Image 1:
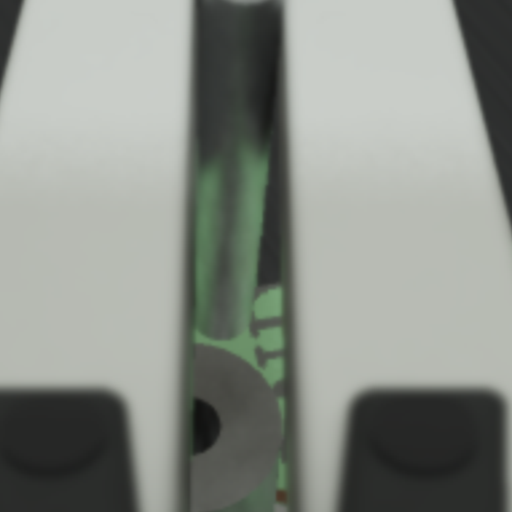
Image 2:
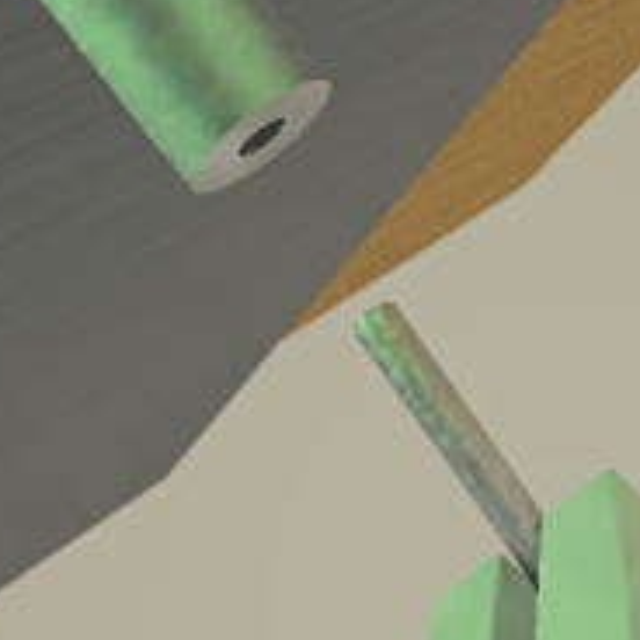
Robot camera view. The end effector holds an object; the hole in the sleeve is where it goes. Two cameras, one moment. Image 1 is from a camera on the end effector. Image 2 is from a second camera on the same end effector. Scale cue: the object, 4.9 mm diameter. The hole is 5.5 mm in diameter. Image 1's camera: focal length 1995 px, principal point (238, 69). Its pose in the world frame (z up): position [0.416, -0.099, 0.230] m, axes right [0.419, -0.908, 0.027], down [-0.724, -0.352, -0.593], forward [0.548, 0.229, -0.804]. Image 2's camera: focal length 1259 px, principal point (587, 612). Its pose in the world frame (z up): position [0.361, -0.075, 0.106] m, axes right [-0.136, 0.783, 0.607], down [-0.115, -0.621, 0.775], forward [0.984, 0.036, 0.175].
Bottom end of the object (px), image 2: (372, 314)
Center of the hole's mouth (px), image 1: (188, 426)
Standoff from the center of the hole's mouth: 18.5 mm
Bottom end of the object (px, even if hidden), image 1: (220, 313)

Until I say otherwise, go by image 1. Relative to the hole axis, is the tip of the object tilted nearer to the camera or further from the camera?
Further

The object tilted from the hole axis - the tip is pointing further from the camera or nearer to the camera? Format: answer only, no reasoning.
Further
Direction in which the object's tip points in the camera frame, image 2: [-0.58, -0.81, -0.08]
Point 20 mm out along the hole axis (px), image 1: (190, 310)

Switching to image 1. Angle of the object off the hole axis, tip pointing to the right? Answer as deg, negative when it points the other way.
-1

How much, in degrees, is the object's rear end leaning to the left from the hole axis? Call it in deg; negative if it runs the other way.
-1
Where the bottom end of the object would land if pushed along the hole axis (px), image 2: (247, 154)

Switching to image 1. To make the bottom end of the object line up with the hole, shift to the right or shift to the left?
Left

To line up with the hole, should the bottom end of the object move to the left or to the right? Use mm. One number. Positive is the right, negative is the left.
-2.4
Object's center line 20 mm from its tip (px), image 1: (229, 199)
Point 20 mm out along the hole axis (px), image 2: (397, 312)
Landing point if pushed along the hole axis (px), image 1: (216, 420)
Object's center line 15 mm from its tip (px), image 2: (462, 442)
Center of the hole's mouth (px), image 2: (261, 137)

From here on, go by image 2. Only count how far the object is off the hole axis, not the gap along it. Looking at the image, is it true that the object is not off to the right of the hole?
Yes

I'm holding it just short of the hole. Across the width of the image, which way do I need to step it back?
To the right.

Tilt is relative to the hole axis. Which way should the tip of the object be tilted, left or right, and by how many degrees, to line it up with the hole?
Left, 3 degrees

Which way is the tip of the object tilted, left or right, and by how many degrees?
Right, 3 degrees
